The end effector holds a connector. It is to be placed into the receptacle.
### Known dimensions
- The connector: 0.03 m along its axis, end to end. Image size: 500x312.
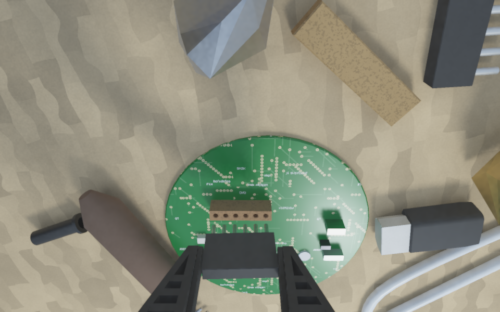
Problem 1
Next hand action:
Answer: Swing the connector's tail end 2 degrees left, pivoting on its leading end. Then slide it straight in.
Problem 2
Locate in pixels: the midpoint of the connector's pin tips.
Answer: [240, 225]
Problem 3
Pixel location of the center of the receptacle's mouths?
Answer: [240, 215]
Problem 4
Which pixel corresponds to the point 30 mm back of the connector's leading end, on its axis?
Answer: [240, 273]
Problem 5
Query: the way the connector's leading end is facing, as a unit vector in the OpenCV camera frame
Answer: [-0.02, -0.49, 0.87]
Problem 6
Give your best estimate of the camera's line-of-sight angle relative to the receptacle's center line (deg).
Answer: 39 degrees
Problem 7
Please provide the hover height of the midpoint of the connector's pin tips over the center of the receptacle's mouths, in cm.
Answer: 0.73 cm
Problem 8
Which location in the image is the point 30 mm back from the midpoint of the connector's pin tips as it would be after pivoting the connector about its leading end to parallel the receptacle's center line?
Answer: [237, 274]
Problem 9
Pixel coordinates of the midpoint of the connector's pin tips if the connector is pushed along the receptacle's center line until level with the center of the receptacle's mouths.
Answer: [240, 216]
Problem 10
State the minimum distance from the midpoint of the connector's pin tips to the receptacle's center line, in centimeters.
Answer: 0.01 cm
